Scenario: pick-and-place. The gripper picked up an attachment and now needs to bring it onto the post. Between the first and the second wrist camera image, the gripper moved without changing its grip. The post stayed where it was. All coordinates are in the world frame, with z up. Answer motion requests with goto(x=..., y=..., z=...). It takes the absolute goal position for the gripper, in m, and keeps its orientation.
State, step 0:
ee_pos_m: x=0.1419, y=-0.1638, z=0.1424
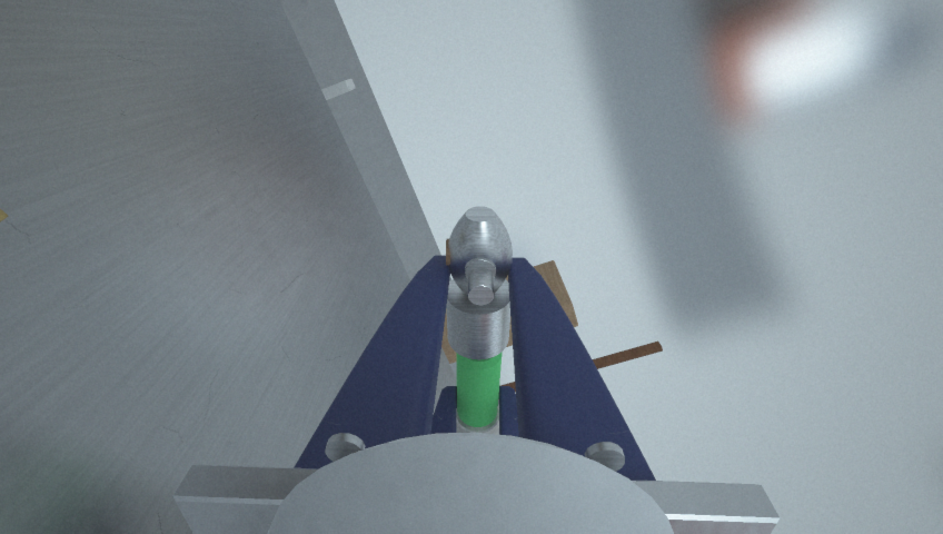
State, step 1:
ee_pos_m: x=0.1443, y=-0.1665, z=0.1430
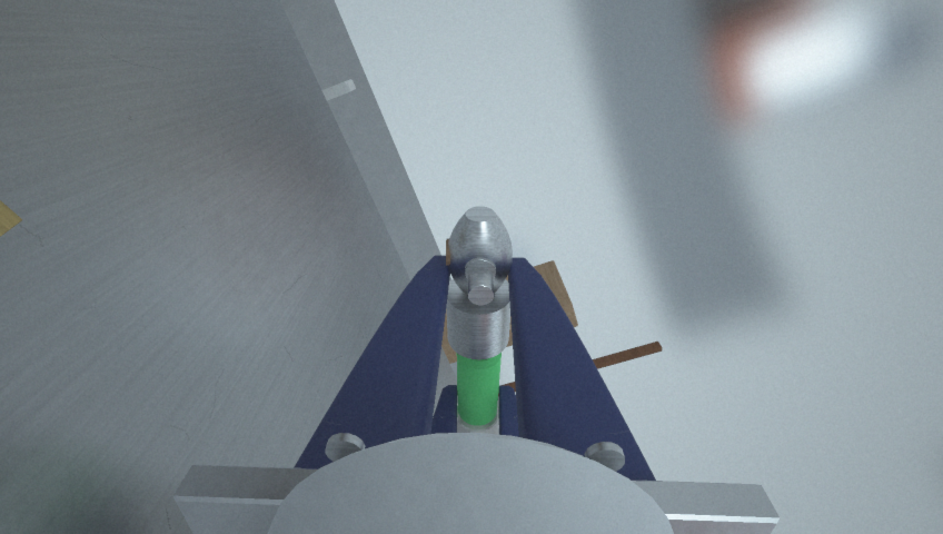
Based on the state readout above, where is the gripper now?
x=0.1443, y=-0.1665, z=0.1430
